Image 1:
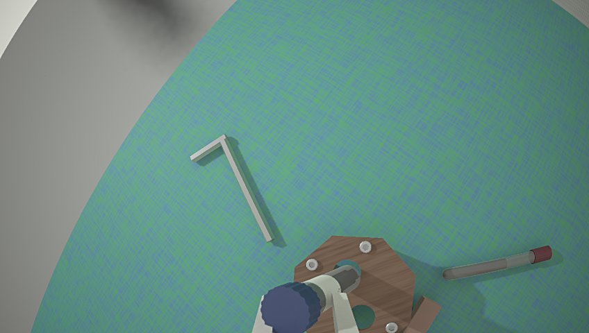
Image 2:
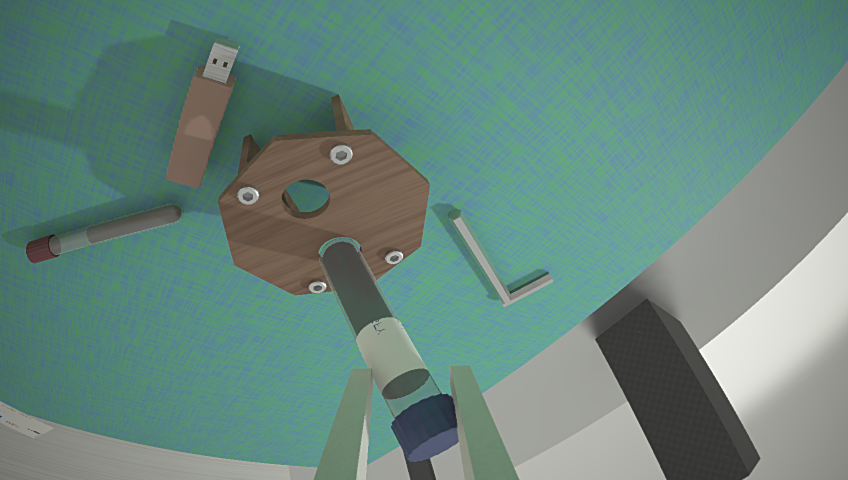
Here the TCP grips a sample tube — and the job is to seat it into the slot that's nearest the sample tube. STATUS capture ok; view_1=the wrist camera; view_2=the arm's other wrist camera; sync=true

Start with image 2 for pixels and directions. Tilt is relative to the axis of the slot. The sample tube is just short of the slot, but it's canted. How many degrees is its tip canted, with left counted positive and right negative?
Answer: +12°
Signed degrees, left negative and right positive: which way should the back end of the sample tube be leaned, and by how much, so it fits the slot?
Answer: -12°
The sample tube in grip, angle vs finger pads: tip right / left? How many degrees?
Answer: Left, 24 degrees
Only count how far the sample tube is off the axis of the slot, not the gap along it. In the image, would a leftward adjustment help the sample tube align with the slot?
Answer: No
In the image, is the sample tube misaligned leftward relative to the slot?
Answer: Yes
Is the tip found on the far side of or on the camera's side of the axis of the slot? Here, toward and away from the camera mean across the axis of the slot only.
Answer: Camera's side
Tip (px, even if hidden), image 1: (348, 277)
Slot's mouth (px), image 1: (346, 273)
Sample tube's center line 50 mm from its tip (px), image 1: (313, 297)
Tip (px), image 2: (337, 252)
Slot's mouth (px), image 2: (340, 253)
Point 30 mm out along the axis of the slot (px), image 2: (352, 322)
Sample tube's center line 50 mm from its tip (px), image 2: (398, 369)
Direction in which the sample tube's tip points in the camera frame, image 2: [-0.45, -0.63, 0.63]
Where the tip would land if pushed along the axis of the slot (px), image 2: (337, 249)
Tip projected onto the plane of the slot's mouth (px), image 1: (348, 277)
